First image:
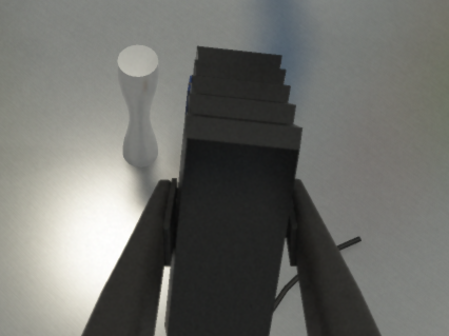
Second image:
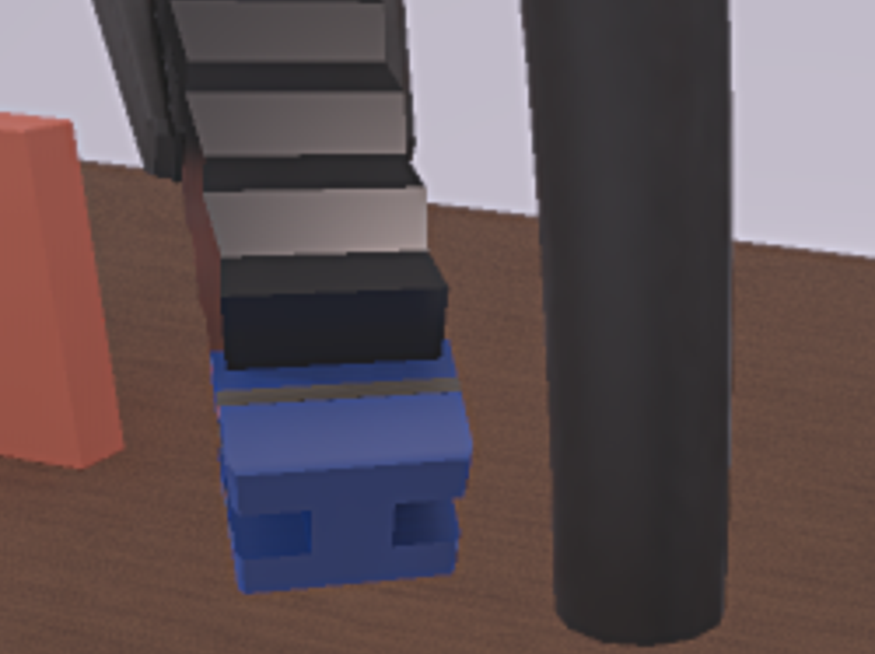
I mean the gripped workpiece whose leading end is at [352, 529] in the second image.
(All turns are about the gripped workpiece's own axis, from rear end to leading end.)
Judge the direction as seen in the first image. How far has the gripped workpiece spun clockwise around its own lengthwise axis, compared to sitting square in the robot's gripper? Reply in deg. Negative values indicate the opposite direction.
7
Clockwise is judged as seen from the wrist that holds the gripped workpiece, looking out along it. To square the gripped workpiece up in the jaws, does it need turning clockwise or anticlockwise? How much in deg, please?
7° anticlockwise
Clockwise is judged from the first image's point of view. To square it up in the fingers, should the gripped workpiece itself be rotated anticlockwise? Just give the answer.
yes
